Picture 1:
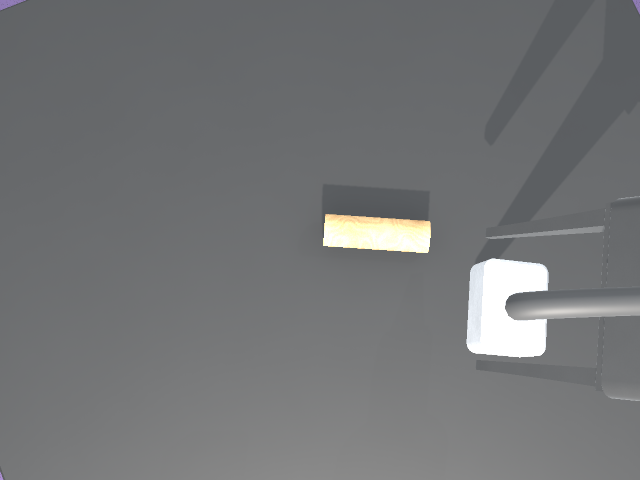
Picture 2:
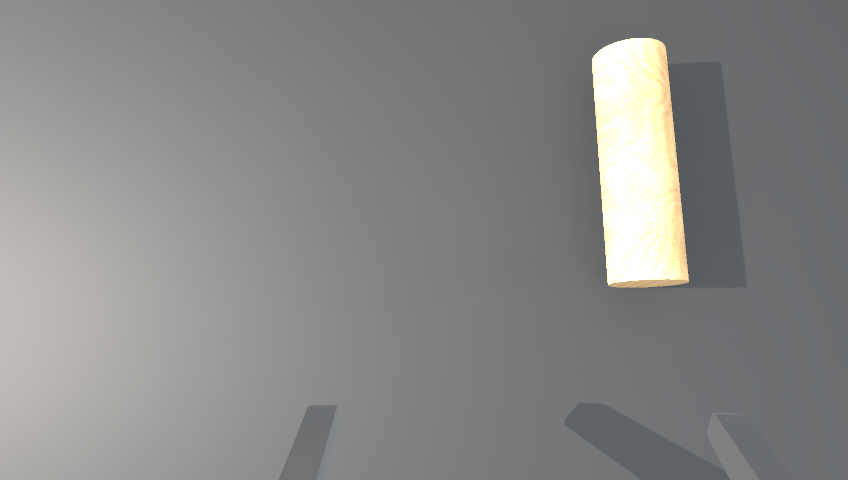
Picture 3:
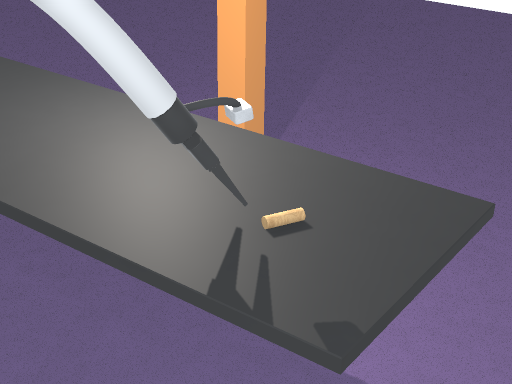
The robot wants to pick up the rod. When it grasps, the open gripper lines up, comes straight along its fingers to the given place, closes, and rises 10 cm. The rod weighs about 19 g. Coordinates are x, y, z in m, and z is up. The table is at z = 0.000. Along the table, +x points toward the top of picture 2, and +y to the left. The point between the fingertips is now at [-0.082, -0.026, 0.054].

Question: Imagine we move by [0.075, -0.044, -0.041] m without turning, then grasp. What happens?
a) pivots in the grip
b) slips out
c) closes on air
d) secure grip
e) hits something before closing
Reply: d
